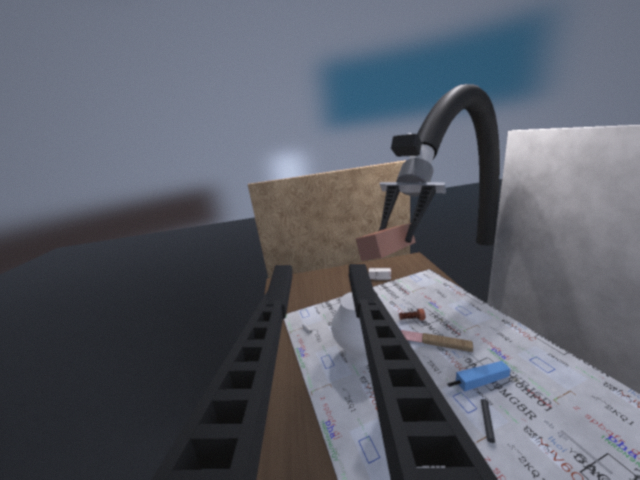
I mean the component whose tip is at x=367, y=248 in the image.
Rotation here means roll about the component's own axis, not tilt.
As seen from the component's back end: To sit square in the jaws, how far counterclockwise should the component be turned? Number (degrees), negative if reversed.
+19
